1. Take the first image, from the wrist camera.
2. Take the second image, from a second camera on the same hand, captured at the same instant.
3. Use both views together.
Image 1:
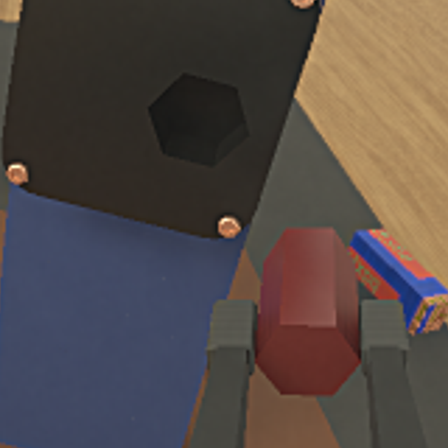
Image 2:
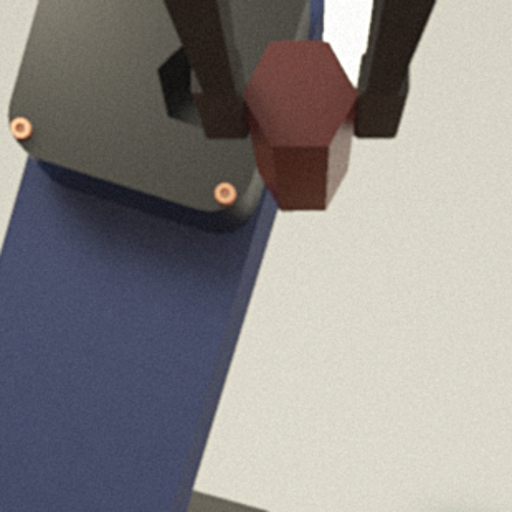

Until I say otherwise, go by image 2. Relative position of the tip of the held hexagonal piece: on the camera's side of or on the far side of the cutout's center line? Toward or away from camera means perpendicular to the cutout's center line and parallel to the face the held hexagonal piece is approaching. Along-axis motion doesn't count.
Camera's side
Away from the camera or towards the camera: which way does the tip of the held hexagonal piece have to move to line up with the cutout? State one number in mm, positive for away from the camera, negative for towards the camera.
33
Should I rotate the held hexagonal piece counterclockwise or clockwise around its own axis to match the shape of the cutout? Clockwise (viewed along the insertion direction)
Clockwise
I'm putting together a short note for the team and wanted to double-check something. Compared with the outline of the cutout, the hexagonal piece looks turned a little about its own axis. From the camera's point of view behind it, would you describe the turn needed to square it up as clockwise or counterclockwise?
Clockwise
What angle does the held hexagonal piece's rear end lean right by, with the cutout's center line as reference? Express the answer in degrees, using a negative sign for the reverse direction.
-1
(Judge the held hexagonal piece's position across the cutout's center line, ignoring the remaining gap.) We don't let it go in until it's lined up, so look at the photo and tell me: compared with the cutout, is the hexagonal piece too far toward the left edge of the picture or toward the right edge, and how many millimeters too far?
Toward the right edge, 21 mm
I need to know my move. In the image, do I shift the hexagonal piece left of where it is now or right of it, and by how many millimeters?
Left of it, 21 mm
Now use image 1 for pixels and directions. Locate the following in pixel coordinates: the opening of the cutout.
(198, 121)
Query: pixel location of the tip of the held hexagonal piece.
(309, 262)
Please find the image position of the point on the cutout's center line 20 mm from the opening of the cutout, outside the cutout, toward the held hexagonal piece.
(186, 157)
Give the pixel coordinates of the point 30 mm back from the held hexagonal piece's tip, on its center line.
(307, 344)
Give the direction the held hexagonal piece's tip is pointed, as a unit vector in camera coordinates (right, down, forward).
[0.01, -0.64, 0.77]
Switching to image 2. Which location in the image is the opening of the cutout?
(202, 83)
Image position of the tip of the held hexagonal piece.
(302, 171)
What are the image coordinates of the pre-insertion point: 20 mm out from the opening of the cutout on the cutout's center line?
(188, 34)
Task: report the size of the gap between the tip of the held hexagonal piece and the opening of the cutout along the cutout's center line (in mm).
16 mm
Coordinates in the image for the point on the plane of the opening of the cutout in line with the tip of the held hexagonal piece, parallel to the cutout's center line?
(303, 197)
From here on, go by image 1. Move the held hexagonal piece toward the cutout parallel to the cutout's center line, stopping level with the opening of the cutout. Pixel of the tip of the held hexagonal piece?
(309, 228)
